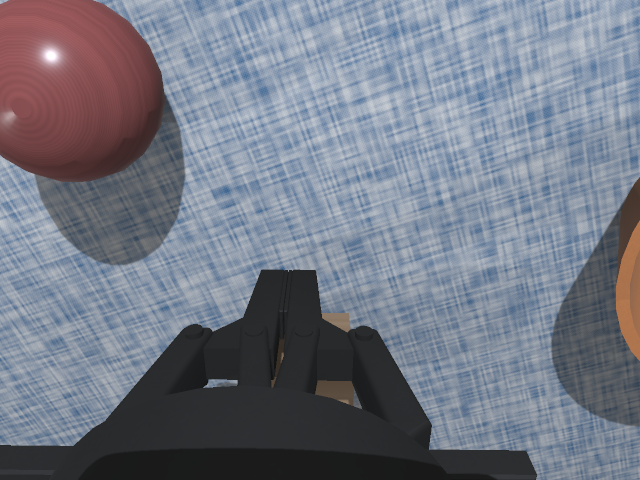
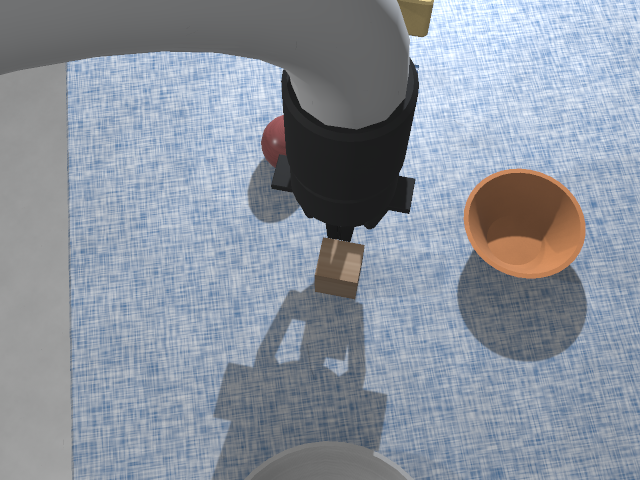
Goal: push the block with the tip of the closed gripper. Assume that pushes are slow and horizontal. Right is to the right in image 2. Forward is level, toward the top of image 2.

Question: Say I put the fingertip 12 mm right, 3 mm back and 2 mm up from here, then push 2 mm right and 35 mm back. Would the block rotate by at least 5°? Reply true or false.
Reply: true
